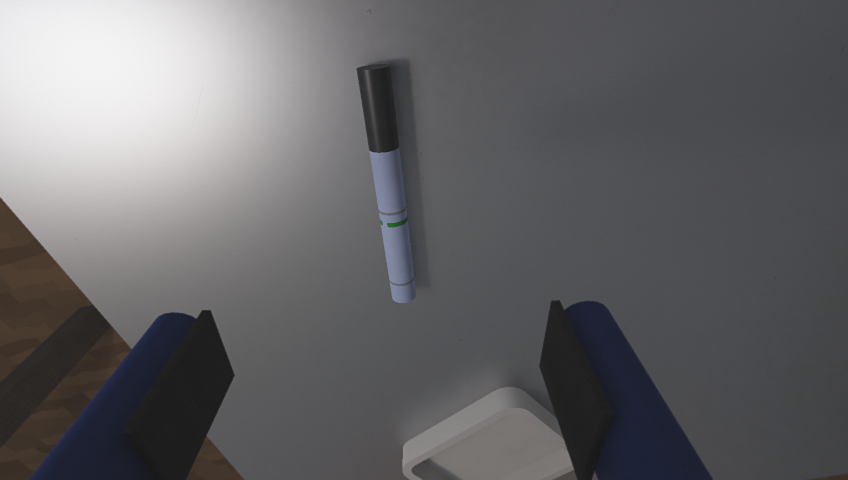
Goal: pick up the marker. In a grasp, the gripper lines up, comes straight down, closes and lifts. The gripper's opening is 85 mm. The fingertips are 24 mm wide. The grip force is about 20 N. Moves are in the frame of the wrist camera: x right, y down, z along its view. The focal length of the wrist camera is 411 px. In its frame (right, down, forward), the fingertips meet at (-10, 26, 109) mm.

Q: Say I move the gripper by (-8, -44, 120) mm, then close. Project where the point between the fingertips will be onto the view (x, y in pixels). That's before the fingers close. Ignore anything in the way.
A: (391, 207)

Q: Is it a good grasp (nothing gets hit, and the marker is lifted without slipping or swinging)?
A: No
